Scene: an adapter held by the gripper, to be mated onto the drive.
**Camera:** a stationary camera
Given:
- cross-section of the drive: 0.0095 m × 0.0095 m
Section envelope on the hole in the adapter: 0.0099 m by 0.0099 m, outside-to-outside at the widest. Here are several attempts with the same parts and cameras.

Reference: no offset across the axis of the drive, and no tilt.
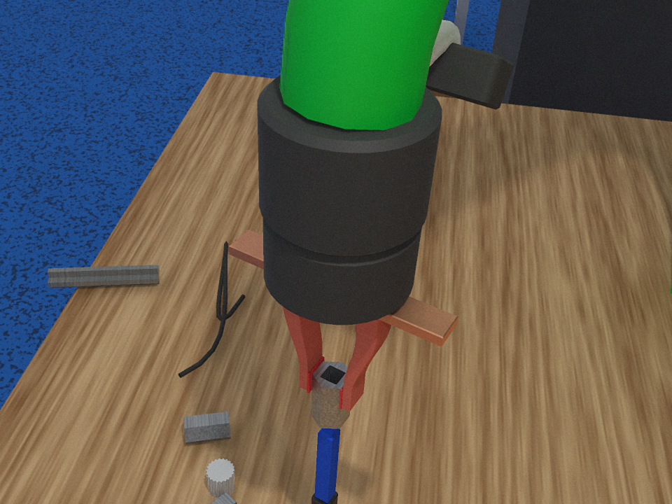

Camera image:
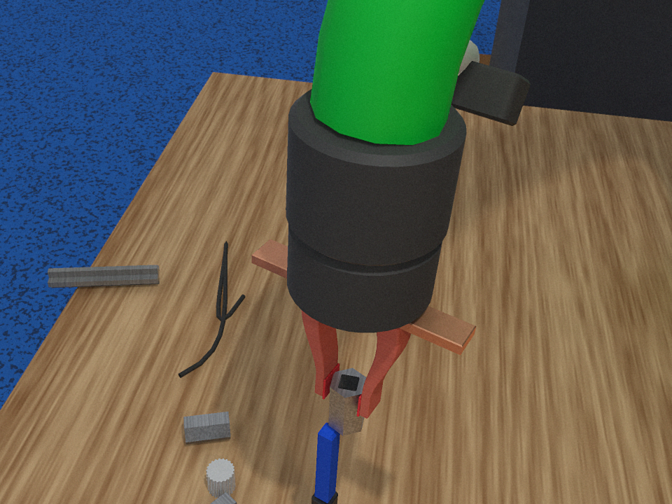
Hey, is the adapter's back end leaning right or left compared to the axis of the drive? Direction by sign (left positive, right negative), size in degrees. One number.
+1
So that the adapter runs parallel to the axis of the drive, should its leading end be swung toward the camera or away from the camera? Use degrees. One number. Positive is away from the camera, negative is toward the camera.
-1
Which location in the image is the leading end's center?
(346, 421)
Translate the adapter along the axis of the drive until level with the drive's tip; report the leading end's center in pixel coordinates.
(346, 424)

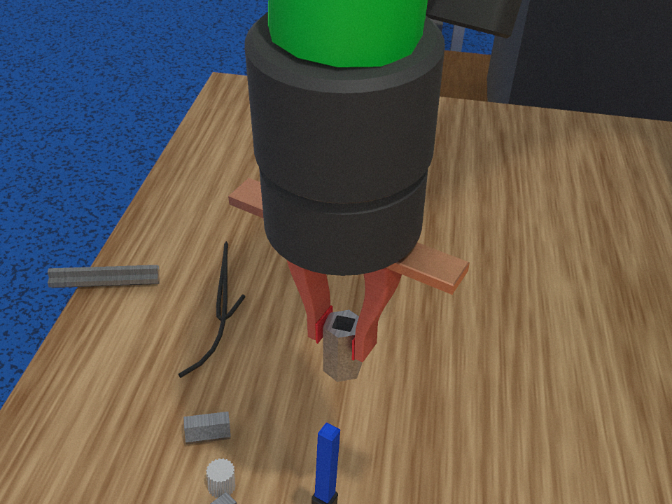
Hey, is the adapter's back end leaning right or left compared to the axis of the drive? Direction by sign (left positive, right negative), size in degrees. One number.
+2
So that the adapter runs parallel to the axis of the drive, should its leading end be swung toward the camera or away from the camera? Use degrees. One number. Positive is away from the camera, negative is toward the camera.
0
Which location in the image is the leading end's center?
(342, 367)
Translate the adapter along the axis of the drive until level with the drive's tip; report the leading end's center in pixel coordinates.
(338, 418)

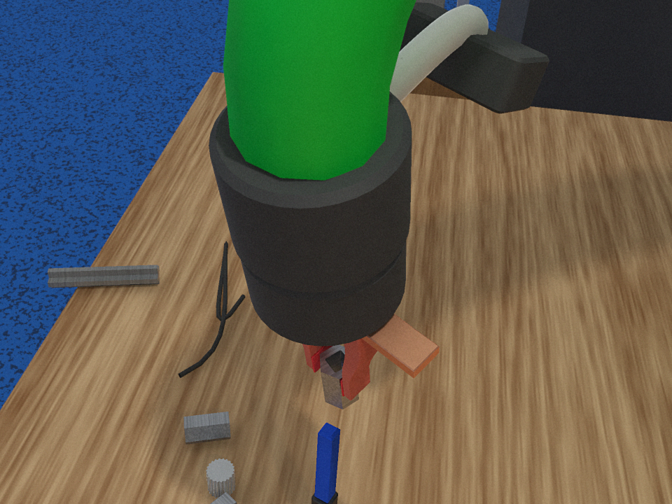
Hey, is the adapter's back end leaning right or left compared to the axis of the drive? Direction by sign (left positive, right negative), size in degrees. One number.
+6
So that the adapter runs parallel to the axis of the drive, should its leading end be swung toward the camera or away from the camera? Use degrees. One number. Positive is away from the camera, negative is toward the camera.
-12
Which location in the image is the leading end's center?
(341, 392)
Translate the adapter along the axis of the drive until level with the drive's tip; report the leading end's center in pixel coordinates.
(339, 418)

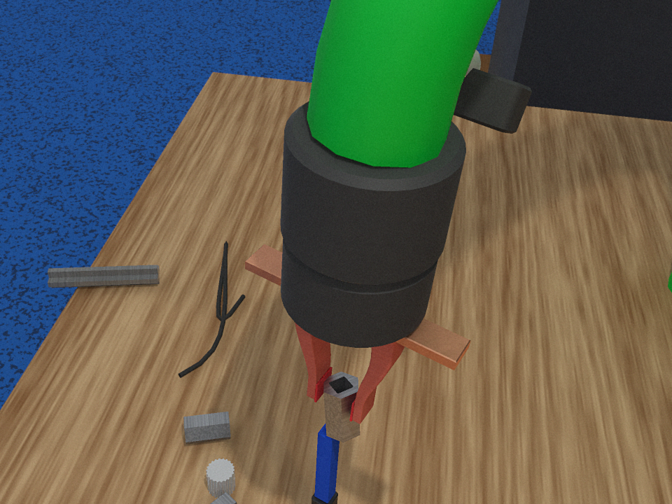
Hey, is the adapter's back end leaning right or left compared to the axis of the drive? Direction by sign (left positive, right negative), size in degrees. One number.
+5
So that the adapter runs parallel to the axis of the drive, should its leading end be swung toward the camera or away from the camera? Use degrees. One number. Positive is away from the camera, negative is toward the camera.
+6
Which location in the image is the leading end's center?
(343, 428)
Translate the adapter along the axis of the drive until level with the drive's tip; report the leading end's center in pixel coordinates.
(343, 430)

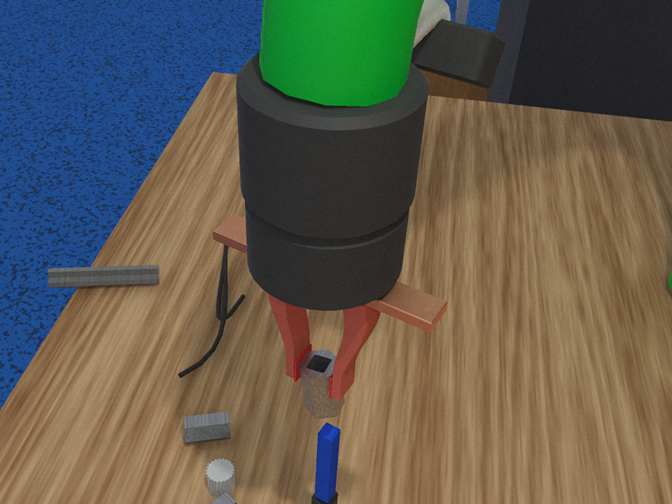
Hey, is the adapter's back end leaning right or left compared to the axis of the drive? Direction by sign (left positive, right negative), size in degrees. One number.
+8
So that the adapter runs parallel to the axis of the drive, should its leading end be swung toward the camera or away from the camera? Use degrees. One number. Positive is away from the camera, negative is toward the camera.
-1
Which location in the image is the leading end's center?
(325, 404)
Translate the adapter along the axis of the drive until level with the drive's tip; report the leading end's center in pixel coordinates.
(323, 433)

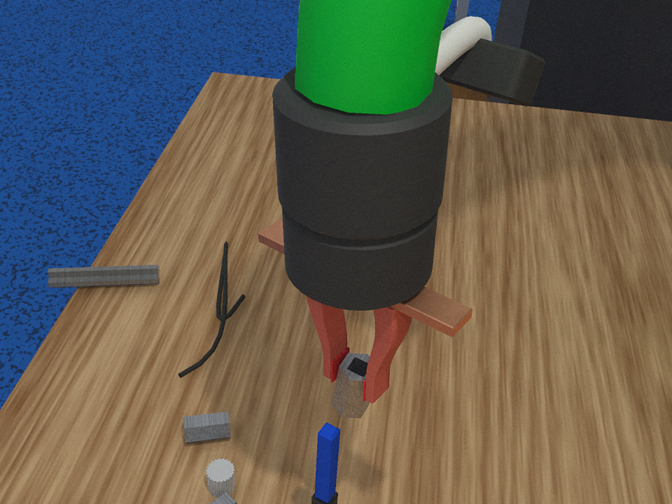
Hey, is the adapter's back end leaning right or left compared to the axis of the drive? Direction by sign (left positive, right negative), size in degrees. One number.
-5
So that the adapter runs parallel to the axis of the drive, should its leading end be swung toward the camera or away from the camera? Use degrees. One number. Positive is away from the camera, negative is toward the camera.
-3
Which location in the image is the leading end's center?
(350, 404)
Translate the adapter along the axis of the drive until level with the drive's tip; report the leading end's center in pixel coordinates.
(348, 419)

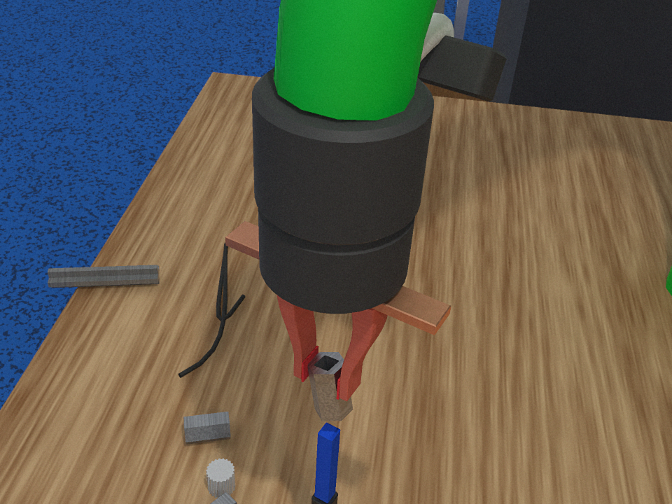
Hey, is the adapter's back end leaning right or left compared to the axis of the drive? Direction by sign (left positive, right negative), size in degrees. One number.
+10
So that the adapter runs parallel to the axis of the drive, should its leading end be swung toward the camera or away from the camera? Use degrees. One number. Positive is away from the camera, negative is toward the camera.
+8
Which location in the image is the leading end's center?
(333, 409)
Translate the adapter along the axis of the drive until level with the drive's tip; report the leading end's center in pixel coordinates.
(332, 425)
